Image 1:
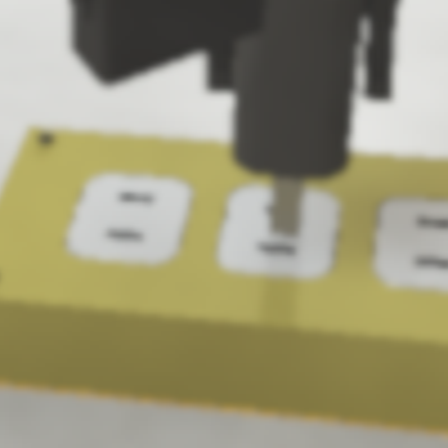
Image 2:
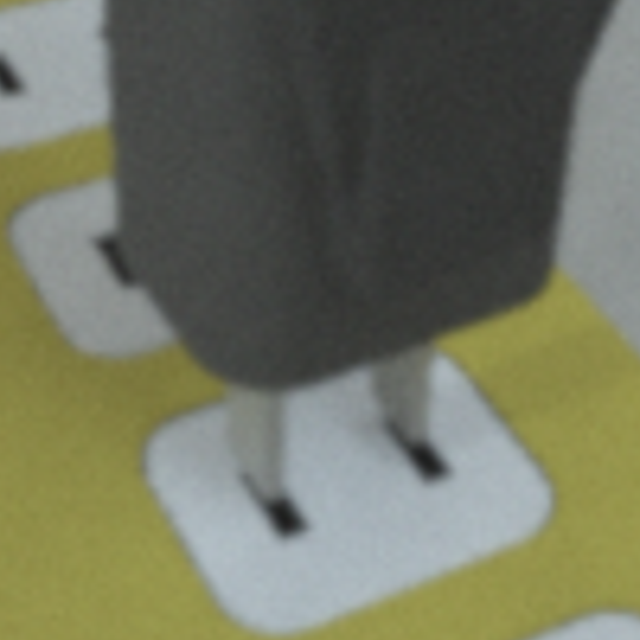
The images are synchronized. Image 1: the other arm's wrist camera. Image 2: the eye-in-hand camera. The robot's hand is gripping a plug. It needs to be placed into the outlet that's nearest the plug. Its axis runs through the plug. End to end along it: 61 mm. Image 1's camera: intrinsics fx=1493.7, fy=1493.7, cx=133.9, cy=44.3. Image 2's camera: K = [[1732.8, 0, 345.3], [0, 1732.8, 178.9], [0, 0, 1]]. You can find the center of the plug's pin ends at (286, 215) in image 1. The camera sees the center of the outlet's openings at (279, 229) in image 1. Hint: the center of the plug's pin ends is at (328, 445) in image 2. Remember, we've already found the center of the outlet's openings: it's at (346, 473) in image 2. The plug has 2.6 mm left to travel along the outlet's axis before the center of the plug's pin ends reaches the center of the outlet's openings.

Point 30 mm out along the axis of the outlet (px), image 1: (282, 103)
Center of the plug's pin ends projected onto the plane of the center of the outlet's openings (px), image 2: (326, 467)
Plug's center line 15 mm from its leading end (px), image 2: (333, 299)
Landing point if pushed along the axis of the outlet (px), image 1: (286, 226)
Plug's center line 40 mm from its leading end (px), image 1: (298, 45)
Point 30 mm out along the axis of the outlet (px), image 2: (370, 176)

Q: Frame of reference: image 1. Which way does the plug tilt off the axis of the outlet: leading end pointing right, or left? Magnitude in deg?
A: Left, 2 deg

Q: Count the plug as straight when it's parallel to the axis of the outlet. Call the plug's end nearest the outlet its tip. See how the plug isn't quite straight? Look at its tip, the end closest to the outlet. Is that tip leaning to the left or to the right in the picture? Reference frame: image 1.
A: Left
